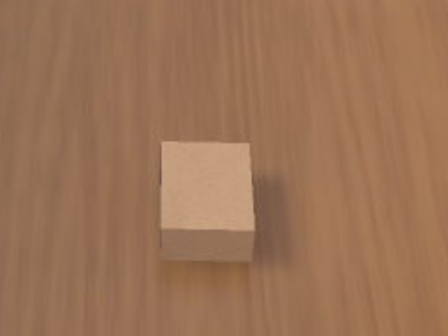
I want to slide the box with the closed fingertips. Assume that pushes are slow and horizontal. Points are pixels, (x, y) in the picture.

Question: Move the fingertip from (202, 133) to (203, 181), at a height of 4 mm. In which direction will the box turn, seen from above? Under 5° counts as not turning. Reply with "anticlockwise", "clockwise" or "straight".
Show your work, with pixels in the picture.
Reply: In the picture, it goes mostly down.
The center of mass is at (205, 200). Projected to the push's height, it's at (204, 210).
The push's line passes through the center of mass.
Pushing down, through the center of mass, slides it with almost no turn.
Answer: straight
